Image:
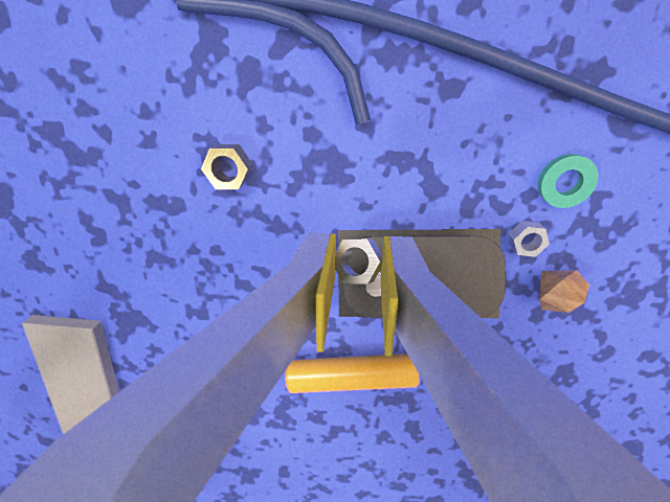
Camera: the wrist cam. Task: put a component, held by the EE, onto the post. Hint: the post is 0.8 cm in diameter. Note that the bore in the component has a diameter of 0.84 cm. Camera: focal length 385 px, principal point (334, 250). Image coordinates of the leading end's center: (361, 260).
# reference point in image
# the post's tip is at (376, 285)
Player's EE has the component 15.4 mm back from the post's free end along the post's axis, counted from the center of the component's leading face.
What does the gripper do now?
Swing the component's tail end 17 degrees to the right, pivoting on its leading end. Move the component 5.2 mm to the right and 9.7 mm toward the bottom of the picture. Then guide it straight on.
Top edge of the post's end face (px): (376, 274)
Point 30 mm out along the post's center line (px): (381, 300)
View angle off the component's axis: 17 degrees
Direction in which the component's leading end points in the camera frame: [0.36, -0.02, 0.93]
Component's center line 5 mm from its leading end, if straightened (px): (361, 261)
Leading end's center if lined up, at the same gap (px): (378, 292)
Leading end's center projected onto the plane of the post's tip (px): (361, 257)
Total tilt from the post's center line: 17 degrees
